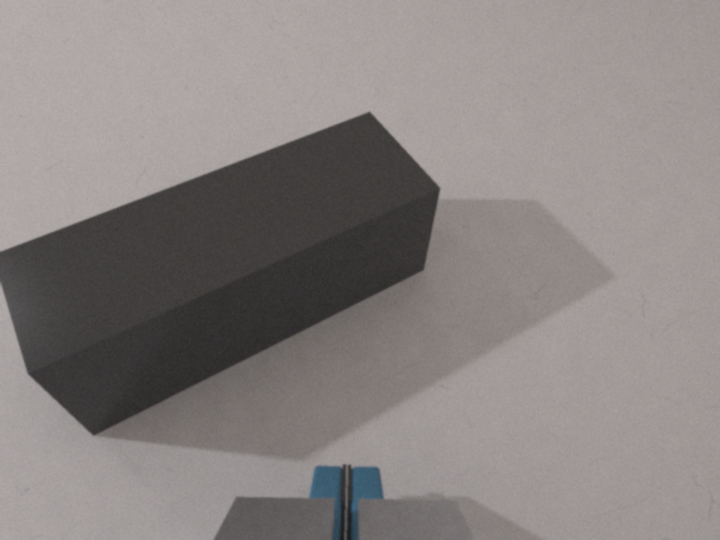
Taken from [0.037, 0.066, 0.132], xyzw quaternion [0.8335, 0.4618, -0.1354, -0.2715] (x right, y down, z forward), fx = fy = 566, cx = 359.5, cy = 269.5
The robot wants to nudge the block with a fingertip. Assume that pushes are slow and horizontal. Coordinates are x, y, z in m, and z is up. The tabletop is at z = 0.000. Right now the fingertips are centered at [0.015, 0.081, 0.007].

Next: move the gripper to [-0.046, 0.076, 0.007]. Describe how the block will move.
It slides, and turns clockwise by about 25° (seen from above).
